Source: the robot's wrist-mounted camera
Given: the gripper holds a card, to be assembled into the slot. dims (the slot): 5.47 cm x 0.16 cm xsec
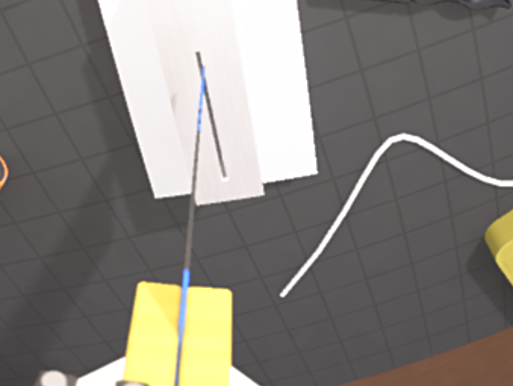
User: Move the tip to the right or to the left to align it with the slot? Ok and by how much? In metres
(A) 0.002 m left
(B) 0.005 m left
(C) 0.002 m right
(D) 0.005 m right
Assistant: D
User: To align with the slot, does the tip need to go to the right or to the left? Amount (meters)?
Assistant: 0.005 m right
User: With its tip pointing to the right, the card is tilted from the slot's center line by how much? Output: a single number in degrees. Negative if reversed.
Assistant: 2.3
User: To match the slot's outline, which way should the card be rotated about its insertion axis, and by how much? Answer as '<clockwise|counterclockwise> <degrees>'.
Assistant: counterclockwise 15.2
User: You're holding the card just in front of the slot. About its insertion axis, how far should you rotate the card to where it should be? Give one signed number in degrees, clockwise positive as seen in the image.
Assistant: -15.2°
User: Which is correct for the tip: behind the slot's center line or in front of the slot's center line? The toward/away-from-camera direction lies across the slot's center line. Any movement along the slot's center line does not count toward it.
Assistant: in front
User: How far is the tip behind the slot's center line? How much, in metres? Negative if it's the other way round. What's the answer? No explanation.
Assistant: -0.003
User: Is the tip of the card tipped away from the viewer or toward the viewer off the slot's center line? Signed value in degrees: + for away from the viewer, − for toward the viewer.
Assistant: 2.0
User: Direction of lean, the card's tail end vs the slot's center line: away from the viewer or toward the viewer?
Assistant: toward
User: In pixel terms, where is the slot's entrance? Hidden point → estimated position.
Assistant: (212, 120)
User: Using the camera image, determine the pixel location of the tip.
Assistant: (197, 139)
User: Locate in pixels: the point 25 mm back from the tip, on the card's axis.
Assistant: (193, 185)
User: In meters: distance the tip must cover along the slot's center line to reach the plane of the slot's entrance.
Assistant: 0.017 m
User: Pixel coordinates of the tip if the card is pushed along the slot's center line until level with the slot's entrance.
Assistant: (197, 112)
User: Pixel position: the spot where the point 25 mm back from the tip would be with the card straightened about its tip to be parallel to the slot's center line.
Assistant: (196, 188)
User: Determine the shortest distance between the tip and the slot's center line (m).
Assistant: 0.006
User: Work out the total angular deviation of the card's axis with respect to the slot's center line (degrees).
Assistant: 3.1
